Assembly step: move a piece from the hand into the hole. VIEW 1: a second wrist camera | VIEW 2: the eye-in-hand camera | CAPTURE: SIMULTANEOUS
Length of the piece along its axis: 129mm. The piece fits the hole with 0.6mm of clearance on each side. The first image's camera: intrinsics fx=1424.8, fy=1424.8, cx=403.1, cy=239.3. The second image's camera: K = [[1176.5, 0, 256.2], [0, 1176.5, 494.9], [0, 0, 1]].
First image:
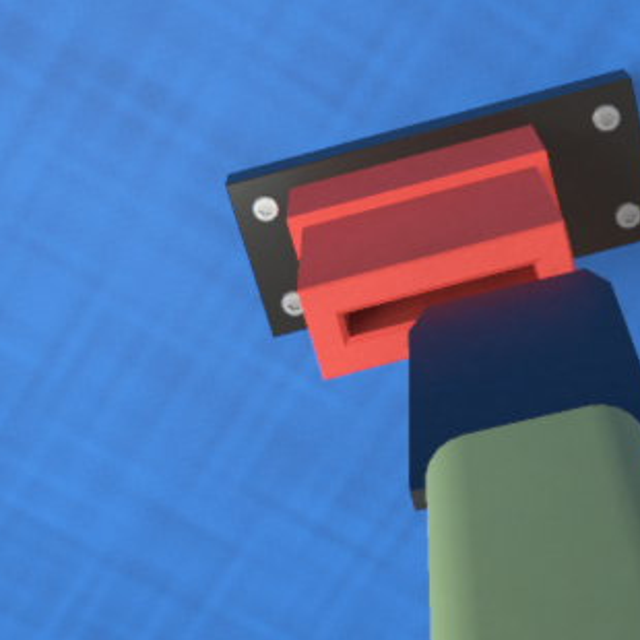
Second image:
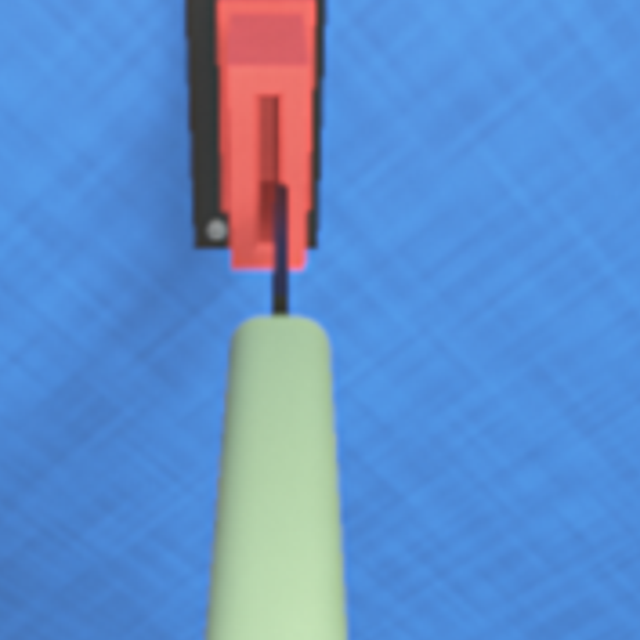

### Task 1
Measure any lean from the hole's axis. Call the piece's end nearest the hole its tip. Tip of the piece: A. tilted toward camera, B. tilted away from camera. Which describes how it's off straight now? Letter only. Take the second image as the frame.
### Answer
B
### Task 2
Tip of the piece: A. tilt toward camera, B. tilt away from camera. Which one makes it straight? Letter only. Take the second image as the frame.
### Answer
A
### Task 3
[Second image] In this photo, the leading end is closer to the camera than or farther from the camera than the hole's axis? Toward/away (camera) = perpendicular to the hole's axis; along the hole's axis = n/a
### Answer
farther
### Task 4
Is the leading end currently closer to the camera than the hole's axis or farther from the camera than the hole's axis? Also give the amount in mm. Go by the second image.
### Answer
8.8 mm farther
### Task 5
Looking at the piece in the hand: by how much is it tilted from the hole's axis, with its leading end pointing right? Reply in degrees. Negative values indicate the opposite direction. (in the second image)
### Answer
2
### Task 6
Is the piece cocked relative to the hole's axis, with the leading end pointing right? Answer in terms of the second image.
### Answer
yes
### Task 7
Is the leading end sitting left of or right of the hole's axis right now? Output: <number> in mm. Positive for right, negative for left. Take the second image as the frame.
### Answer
1.7
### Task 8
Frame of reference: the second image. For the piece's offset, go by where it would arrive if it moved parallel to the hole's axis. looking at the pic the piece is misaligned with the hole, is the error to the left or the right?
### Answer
to the right
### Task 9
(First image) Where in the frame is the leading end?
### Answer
[506, 291]
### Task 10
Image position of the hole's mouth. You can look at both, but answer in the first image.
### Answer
[442, 302]
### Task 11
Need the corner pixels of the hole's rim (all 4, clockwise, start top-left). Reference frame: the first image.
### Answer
[342, 315], [536, 264], [542, 289], [349, 339]
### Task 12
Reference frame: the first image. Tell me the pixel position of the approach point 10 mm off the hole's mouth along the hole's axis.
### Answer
[447, 329]
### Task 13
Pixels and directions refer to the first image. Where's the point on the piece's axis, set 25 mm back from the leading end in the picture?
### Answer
[521, 373]
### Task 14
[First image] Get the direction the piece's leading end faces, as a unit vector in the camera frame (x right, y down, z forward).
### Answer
[0.00, -0.34, 0.94]
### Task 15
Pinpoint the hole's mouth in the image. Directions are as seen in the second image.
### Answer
[268, 175]
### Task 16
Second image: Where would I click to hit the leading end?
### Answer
[280, 240]
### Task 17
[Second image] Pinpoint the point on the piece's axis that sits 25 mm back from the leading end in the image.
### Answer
[280, 305]
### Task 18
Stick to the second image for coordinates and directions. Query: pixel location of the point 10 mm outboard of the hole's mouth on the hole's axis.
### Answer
[269, 200]
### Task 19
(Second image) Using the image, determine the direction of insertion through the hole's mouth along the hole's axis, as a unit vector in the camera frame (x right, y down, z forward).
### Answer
[-0.01, -0.63, 0.78]
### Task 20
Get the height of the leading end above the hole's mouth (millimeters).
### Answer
7.7
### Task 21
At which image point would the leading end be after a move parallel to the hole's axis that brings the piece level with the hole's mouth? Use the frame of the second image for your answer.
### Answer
[279, 220]
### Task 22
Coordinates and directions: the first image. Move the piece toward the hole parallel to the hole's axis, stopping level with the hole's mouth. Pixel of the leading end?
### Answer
[500, 272]
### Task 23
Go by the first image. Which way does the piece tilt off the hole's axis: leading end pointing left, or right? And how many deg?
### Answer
3° right
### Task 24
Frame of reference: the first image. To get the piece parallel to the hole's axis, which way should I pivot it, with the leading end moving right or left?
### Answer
left
